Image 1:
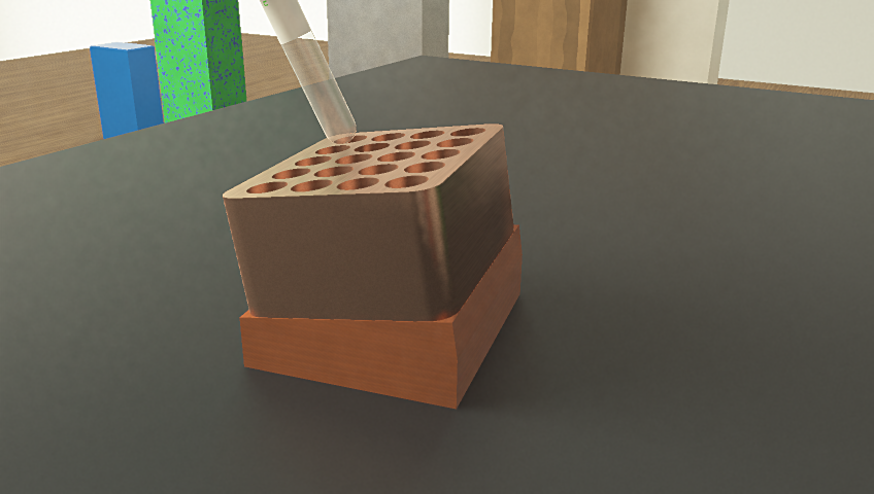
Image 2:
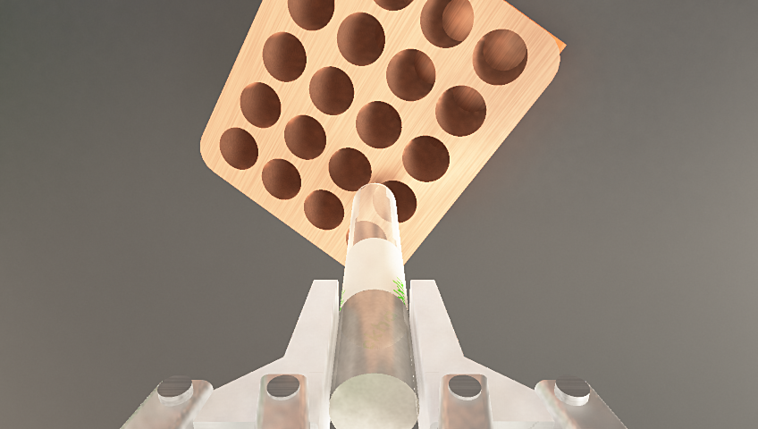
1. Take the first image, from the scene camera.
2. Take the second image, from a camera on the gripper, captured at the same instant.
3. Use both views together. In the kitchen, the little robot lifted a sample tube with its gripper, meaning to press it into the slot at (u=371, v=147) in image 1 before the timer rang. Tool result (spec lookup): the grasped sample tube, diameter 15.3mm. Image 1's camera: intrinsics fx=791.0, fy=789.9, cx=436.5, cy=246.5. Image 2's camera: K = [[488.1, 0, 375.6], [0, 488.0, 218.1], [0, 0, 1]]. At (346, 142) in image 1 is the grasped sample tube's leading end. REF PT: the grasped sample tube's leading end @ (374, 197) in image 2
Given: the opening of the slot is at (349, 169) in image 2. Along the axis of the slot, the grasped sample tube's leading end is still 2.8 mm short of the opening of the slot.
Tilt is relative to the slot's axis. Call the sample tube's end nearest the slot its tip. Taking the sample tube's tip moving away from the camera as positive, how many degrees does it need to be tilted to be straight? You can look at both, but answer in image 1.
-2°

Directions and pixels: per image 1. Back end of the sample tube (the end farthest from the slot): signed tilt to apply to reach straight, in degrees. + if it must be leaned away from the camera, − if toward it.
2°

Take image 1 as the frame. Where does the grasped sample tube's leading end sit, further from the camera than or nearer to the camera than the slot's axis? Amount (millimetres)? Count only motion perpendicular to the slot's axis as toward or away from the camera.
further, 7.7 mm

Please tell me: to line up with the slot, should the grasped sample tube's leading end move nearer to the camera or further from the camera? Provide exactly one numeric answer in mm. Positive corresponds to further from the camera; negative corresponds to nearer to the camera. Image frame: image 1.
-7.7
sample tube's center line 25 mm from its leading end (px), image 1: (323, 94)
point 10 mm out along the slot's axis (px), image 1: (368, 126)
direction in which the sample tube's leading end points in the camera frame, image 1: [0.39, 0.84, 0.38]
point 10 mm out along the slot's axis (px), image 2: (340, 177)
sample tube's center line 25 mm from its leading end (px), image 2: (374, 223)
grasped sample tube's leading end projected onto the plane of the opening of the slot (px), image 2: (376, 194)
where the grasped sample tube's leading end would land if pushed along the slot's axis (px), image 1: (347, 147)

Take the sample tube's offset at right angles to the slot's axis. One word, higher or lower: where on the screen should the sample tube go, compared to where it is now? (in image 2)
higher

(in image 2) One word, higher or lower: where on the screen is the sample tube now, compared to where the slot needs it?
lower
